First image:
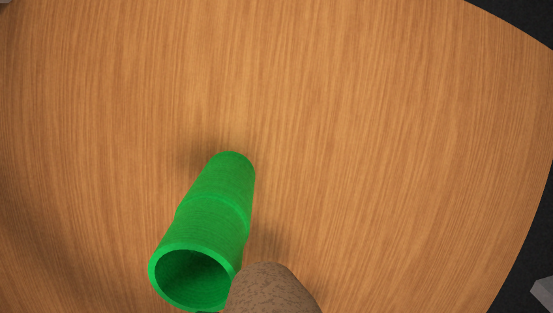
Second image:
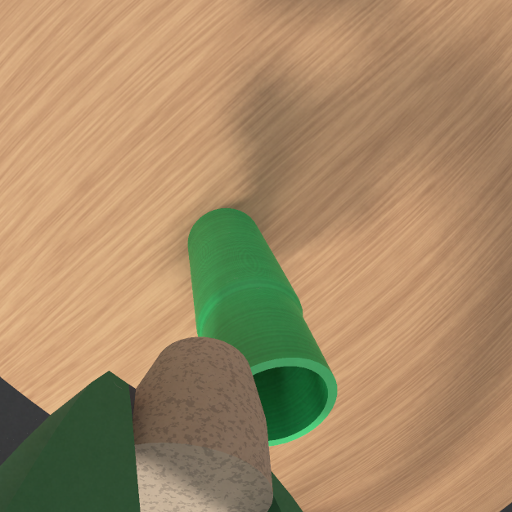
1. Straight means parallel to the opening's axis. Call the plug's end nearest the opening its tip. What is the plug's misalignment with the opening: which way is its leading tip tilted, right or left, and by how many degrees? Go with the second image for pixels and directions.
Right, 9 degrees
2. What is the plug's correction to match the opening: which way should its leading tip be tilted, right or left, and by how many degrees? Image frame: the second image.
Left, 9 degrees
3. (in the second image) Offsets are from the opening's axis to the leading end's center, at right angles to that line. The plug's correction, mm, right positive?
18 mm
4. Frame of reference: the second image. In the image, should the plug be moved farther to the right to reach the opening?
Yes
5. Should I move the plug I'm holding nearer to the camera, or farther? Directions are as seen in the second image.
I should move it farther.
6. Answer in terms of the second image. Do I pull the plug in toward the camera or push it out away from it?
Push it out away from the camera, 22 mm.
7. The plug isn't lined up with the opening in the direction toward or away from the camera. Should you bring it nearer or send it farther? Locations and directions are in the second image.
Farther
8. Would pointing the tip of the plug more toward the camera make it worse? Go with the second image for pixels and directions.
No
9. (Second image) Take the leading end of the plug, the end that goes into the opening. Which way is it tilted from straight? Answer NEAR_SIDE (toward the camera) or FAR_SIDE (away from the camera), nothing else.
FAR_SIDE
